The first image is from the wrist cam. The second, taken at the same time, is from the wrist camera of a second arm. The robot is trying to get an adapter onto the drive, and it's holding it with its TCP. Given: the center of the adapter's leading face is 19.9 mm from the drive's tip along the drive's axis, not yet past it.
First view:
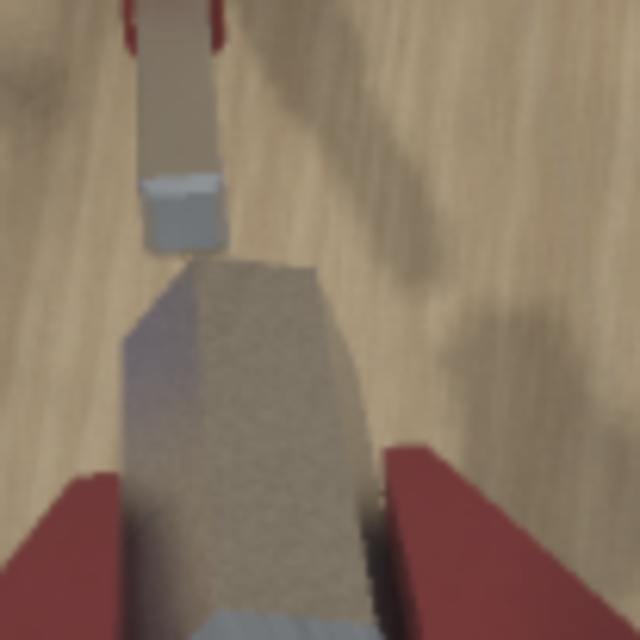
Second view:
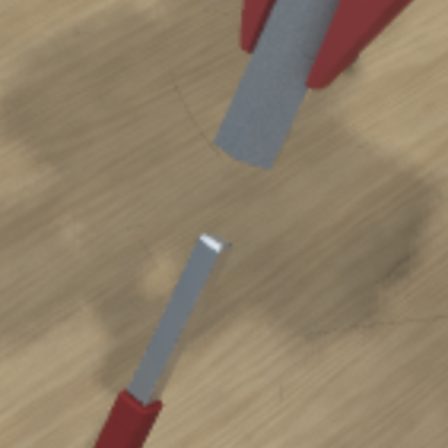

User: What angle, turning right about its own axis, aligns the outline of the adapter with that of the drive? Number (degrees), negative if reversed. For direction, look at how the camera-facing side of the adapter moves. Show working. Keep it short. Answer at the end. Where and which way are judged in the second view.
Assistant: Across its leading end, its midline runs from (217, 139) to (272, 167)
Matched to the drive, that would run from (220, 138) to (269, 169)
So it's rolled about 17° right
Answer: -17
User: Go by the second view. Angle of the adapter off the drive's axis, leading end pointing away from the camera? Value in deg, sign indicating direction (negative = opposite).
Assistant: 1
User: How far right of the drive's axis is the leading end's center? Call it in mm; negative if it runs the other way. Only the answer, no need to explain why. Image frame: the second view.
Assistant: -2.6
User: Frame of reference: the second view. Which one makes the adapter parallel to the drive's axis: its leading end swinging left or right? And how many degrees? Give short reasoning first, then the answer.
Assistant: Leading end at (245, 153)
30 mm back along its center line: (302, 29)
If it were straight, that would be at (303, 29)
The difference has a component of 0.7 px left
At about 4.81 px/mm, that's 0.7 / 4.81 = 0.1 mm
Its tail end leans asin(0.1 / 30) = 0° that way
Answer: 0 degrees
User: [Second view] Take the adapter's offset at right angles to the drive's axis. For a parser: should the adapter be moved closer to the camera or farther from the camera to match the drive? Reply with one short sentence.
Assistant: It should be moved closer to the camera.
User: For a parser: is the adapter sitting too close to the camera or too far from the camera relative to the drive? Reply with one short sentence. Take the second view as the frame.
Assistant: It is too far from the camera.
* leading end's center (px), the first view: (239, 353)
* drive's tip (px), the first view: (184, 222)
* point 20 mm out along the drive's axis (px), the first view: (191, 349)
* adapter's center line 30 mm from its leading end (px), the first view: (263, 603)
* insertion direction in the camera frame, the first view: [-0.09, -0.54, 0.84]
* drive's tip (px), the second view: (217, 238)
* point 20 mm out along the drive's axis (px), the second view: (254, 160)
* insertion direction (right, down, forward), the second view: [-0.39, 0.86, 0.32]
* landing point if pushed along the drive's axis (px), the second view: (208, 231)
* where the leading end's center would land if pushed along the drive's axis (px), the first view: (227, 226)
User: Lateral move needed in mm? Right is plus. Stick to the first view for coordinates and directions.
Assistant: -3.1 mm
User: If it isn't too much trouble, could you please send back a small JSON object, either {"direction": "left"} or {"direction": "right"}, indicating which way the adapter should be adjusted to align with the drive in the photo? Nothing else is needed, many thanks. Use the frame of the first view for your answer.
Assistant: {"direction": "left"}
